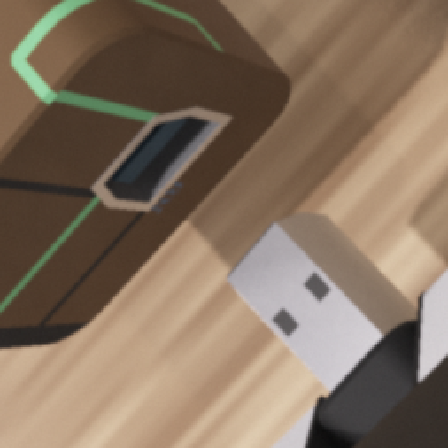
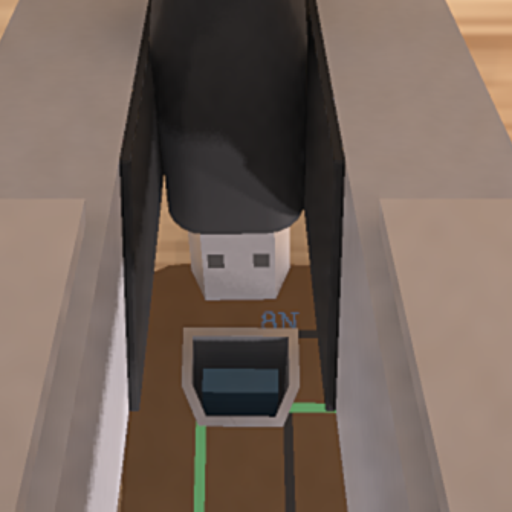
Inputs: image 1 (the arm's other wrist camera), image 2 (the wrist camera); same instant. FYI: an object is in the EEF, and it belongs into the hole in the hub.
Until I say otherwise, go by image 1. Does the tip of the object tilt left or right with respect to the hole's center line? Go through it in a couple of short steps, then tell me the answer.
Tip at (270,249)
10 mm back along its center line: (361,345)
If it were straight, that would be at (357,349)
The difference has a component of 5.6 px right
At about 13.69 px/mm, that's 5.6 / 13.69 = 0.4 mm
Its tail end leans asin(0.4 / 10) = 2° that way, so its tip points left
So: Left

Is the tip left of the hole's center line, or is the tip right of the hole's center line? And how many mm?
Right, 1.9 mm

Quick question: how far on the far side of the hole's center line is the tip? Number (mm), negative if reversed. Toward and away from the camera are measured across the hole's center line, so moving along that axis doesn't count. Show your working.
Image 1: tip at (270,249), hole at (157,158)
Image 2: tip at (240,263), hole at (240,375)
Let g be the gap along the axis, d the offset away from image 1's camera, and s the offset to the right in image 1
s ≈ 1.9 mm
In image 1 it looks 10.2 mm out along the axis: 0.91 g + 0.41 d = 10.2
In image 2 it looks 9.0 mm out along the axis: 0.49 g + 0.83 d + 0.26 s = 9.0
Solving: g = 9.0 mm, d = 4.9 mm
So: 4.9

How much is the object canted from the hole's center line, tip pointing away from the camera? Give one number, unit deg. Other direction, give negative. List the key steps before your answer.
If it were straight, the object would be seen about 72° from end-on
It's seen about 71° from end-on
Its tail end leans 72 - 71 = 1° toward the camera, so its tip points away from the camera
So: 1
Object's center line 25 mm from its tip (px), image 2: (230,55)
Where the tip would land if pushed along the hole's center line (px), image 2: (238,320)
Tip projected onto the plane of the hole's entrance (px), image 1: (196,163)
